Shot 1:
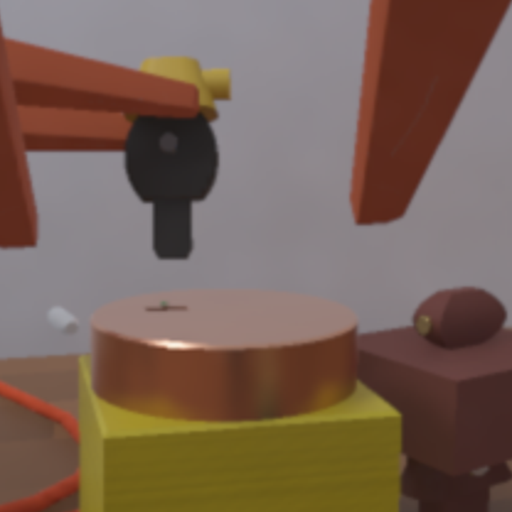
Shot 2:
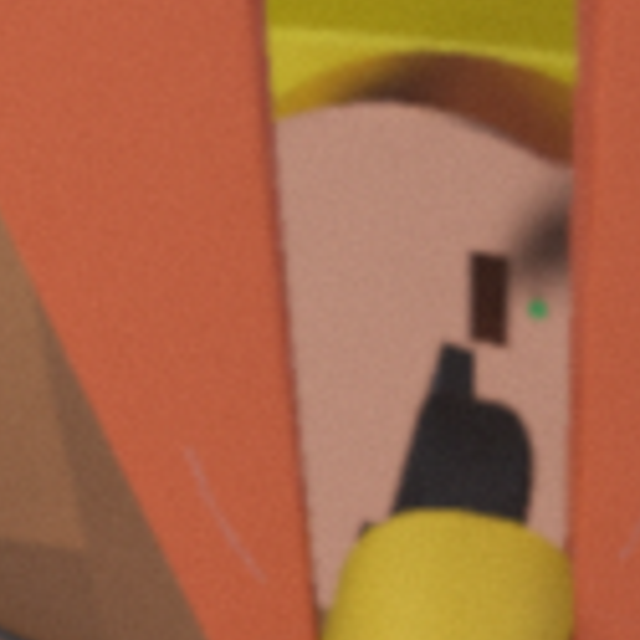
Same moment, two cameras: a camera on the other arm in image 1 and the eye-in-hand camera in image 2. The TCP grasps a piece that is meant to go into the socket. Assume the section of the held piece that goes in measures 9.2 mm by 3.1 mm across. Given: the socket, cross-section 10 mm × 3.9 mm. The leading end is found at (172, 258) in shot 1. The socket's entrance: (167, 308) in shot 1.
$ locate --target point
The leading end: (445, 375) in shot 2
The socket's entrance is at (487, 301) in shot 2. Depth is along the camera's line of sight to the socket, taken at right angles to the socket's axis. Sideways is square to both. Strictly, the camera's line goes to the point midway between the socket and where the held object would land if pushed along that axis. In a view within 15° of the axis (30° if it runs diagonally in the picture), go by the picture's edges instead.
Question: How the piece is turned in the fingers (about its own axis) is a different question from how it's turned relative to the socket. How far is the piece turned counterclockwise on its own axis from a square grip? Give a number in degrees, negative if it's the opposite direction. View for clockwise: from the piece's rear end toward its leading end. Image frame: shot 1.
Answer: -15

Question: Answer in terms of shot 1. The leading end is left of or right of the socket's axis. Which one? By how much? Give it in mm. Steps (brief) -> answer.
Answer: Leading end at (172, 258), socket at (167, 308)
Gap along the axis ≈ 12.0 mm
Pushed straight in, it lands at (172, 308)
Its miss has a component of 5.8 px right
Scale that way ≈ 4.23 px/mm
Offset = 5.8 / 4.23 = 1.4 mm
So: Right, 1.4 mm

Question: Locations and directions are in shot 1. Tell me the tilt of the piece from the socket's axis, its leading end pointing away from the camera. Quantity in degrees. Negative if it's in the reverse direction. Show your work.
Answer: If it were straight, the piece would be seen about 81° from end-on
It's seen about 99° from end-on
Its rear end leans 99 - 81 = 18° away from the camera, so its leading end points toward the camera
So: -18

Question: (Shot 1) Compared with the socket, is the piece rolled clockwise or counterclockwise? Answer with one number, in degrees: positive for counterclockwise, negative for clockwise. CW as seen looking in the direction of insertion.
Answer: -15
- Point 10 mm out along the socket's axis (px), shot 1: (167, 267)
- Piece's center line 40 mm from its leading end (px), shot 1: (171, 97)
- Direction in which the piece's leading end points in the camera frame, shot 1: [0.03, 0.98, -0.19]
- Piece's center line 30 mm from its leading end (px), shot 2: (445, 590)
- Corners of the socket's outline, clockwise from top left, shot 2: (467, 251), (507, 256), (507, 350), (468, 344)
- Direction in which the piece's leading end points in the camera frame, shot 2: [-0.05, -0.67, 0.74]
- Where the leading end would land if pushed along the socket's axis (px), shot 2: (484, 313)

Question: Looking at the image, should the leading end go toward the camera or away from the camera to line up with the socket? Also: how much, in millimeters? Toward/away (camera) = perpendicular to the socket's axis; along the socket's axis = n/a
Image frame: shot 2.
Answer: Toward, 1.3 mm

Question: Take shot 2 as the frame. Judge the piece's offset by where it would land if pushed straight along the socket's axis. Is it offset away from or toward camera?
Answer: Away
